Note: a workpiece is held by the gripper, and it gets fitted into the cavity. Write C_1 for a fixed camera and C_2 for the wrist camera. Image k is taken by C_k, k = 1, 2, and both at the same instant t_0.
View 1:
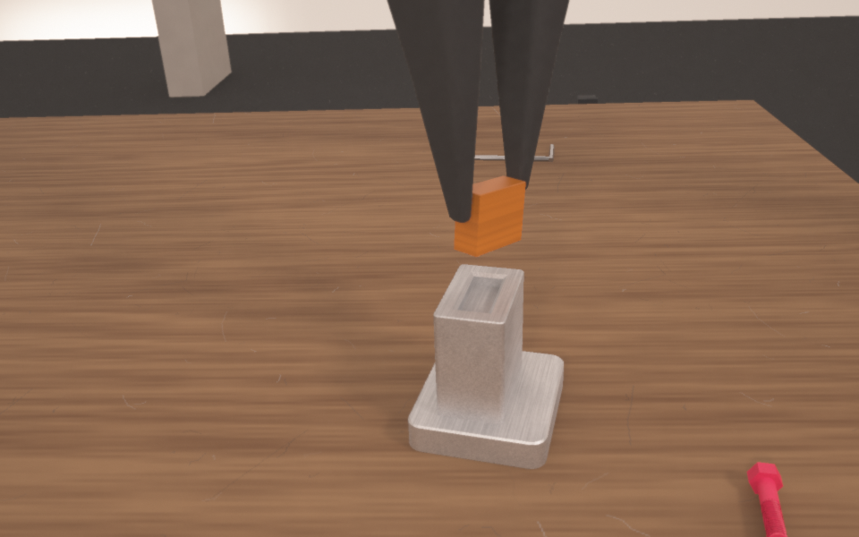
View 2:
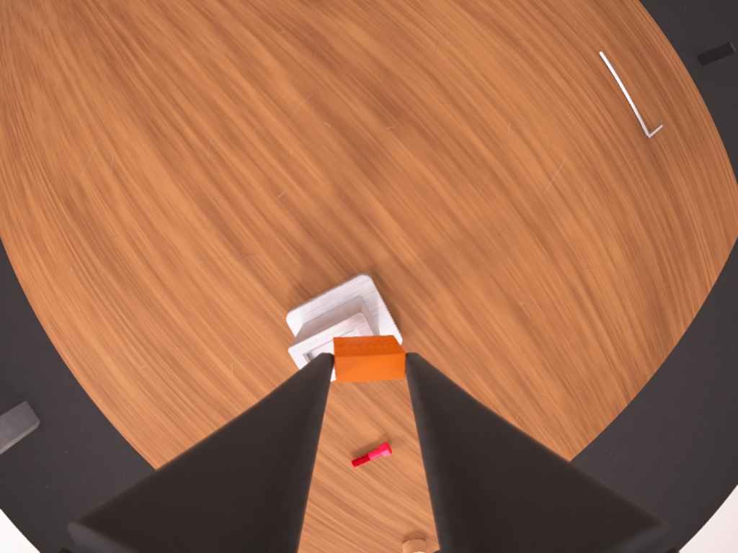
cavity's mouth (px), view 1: (480, 291)
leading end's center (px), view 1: (488, 245)
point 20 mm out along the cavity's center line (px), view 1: (480, 240)
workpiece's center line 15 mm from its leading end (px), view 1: (490, 206)
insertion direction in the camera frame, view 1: [0.04, 0.89, 0.45]
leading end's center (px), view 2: (363, 347)
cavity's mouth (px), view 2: (335, 353)
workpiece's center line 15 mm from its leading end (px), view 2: (368, 360)
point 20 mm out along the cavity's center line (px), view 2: (332, 370)
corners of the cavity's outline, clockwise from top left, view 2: (305, 355), (355, 330), (366, 350), (317, 374)
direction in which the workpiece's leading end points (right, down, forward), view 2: [-0.13, -0.13, 0.98]
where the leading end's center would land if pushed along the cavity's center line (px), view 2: (363, 338)
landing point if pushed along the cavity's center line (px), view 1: (488, 272)
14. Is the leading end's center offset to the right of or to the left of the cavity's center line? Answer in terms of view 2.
right
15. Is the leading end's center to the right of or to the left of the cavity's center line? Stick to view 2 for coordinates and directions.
right
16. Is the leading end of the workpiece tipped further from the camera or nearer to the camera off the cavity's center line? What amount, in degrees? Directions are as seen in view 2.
further, 1 degree
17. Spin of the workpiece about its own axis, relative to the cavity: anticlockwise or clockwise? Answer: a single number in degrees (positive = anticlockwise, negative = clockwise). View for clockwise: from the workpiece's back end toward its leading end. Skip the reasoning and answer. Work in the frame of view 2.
-27
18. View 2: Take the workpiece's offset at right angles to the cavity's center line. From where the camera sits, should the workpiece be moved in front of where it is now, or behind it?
behind
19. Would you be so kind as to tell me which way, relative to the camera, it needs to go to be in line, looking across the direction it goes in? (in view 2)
Away from the camera
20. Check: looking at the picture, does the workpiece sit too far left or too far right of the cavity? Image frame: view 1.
Too far right
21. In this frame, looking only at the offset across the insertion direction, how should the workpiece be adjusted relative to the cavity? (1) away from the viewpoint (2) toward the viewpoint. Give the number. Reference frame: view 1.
2
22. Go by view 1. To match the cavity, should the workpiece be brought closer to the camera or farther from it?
Closer
